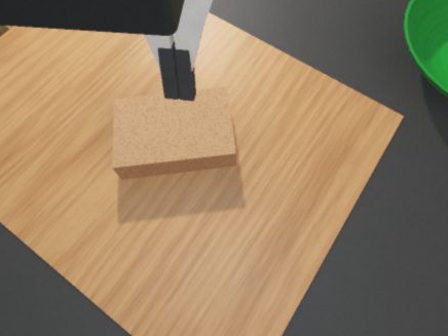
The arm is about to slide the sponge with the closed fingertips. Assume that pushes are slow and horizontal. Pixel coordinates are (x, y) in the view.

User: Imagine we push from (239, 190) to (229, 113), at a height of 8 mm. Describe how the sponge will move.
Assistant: It slides, and turns counterclockwise by about 40° (seen from above).
